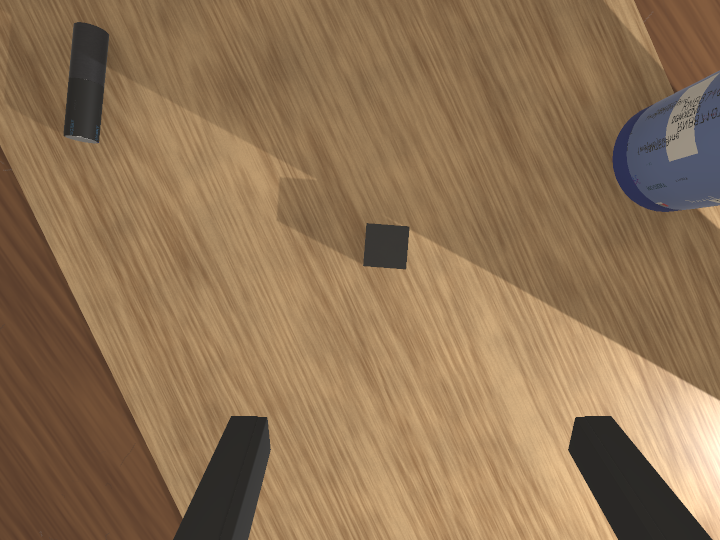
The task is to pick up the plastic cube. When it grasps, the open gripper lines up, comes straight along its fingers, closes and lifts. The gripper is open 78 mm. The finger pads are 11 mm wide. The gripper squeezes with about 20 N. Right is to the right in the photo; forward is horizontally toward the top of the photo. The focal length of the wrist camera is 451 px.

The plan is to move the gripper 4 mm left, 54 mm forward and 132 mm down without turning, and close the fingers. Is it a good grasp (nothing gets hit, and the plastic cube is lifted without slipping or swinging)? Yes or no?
No

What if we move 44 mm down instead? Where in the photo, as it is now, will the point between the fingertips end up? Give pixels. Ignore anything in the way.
(404, 381)

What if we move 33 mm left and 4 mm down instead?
(296, 427)

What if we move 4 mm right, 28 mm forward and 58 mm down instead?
(411, 300)

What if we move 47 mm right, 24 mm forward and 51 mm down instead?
(529, 313)
